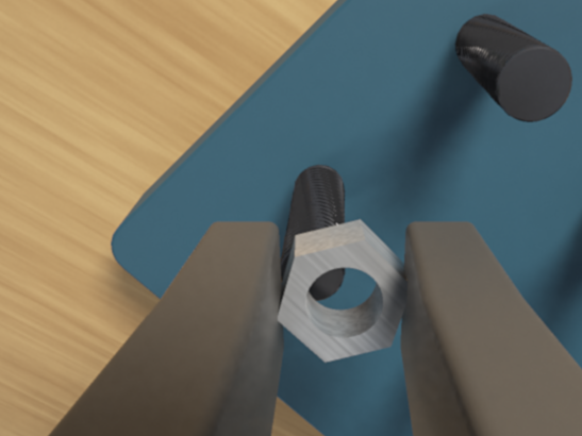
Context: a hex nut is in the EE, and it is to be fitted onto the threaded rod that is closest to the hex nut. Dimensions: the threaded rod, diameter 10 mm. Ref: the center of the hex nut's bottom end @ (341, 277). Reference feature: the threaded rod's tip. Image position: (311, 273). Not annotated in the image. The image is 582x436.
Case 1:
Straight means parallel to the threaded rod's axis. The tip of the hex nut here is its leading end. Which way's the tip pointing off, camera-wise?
Away from the camera.
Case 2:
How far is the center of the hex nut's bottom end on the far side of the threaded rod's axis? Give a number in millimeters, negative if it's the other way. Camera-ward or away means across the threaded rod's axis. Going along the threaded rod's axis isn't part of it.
-0.6
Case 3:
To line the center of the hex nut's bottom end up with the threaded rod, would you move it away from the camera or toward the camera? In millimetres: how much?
Away, 0.6 mm
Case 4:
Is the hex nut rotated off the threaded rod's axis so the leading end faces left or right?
Left
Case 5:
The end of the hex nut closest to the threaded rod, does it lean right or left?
It leans left.
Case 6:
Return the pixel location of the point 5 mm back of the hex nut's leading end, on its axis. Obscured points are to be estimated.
(343, 292)
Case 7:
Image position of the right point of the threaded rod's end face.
(344, 275)
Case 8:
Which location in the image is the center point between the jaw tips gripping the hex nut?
(342, 291)
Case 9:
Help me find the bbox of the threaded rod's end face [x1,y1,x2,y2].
[279, 244, 344, 302]
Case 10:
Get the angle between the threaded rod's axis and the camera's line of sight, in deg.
27.1 deg
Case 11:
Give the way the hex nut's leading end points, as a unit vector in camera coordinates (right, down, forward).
[-0.05, -0.39, 0.92]
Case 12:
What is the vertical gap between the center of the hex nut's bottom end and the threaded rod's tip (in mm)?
1.9 mm
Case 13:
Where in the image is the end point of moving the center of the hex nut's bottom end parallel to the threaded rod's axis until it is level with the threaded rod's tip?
(341, 271)
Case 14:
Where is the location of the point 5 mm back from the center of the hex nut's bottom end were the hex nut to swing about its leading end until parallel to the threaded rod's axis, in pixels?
(341, 294)
